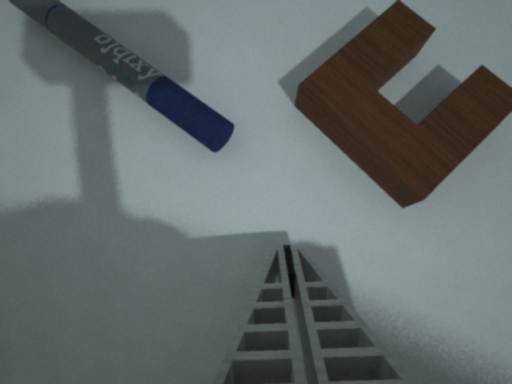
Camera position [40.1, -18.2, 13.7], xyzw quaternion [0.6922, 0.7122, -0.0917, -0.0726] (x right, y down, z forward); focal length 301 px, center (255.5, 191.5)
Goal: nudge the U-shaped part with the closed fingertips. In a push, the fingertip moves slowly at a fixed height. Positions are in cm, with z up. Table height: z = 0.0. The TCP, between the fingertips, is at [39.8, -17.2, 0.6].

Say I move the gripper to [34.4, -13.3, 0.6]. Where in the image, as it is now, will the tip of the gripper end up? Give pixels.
[370, 139]

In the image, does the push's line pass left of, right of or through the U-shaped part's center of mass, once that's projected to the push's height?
Through it

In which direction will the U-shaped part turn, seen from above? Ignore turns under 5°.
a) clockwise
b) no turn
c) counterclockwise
b
